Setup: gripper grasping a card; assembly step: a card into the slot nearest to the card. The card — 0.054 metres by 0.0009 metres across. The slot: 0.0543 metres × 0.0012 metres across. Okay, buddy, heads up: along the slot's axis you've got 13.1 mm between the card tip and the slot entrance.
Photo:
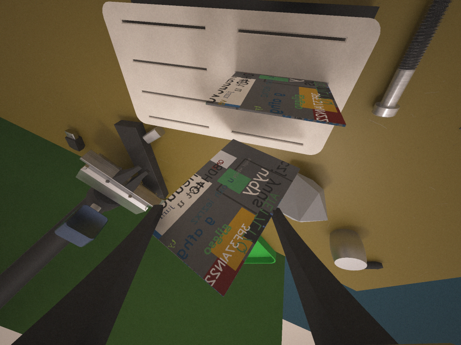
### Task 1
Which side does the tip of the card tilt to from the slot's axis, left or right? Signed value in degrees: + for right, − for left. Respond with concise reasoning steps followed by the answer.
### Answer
Tip at [264, 152]
50 mm back along its center line: [222, 201]
If it were straight, that would be at [252, 207]
The difference has a component of 30.7 px left
At about 1.83 px/mm, that's 30.7 / 1.83 = 16.8 mm
Its tail end leans asin(16.8 / 50) = 20° that way, so its tip points right
So: 20

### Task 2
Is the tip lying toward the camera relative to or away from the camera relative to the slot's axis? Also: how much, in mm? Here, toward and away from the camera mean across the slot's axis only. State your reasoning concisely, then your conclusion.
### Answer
Tip at [264, 152], slot at [266, 137]
Gap along the axis ≈ 13.1 mm
Pushed straight in, it lands at [266, 143]
Its miss has a component of 5.2 px away from the camera
Scale that way ≈ 1.14 px/mm
Offset = 5.2 / 1.14 = 4.6 mm
So: Away, 4.6 mm

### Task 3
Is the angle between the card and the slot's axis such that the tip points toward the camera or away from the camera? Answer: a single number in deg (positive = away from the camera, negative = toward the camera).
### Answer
-7

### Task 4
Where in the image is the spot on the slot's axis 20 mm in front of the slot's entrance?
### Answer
[262, 152]

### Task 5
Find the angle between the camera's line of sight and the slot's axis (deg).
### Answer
30°

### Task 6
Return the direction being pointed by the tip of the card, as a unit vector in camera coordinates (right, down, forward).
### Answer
[0.58, -0.62, 0.52]

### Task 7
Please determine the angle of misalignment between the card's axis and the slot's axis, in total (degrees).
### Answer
21°
